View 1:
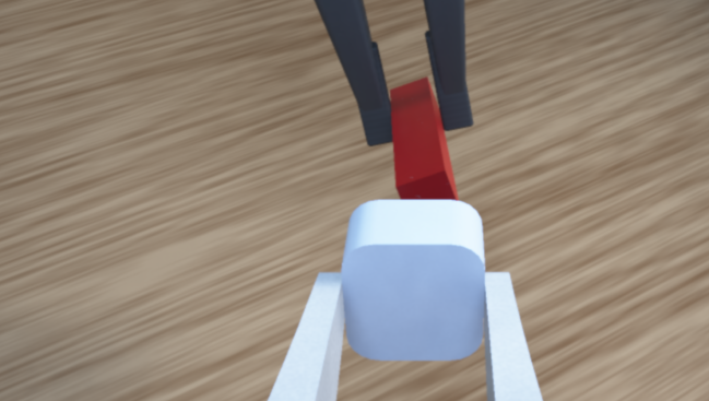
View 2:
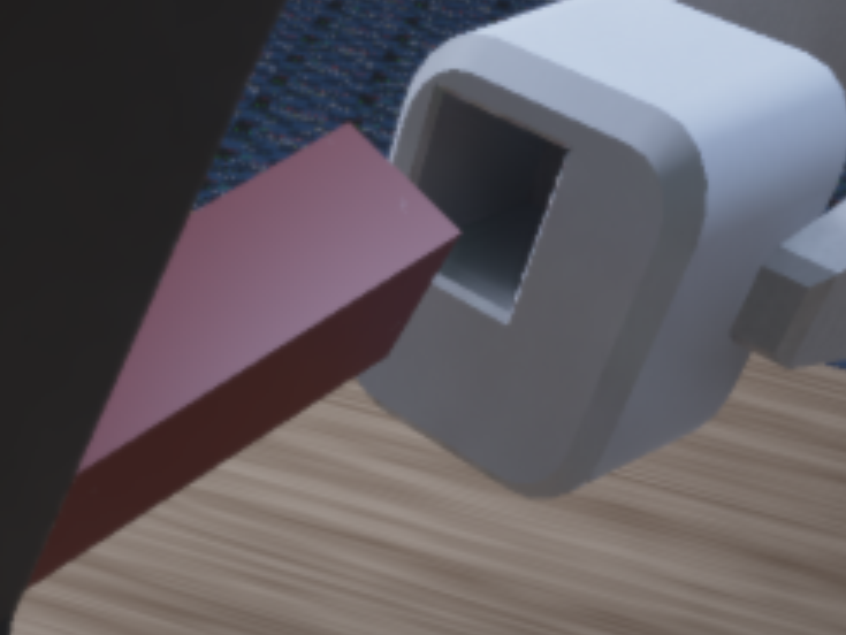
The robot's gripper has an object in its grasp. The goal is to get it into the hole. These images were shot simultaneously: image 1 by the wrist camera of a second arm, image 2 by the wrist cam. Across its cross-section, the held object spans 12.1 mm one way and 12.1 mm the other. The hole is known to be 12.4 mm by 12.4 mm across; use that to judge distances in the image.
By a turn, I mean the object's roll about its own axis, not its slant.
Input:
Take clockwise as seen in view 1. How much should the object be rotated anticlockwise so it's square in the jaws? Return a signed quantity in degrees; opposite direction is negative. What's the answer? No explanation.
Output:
-8
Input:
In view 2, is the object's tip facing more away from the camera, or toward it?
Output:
Away
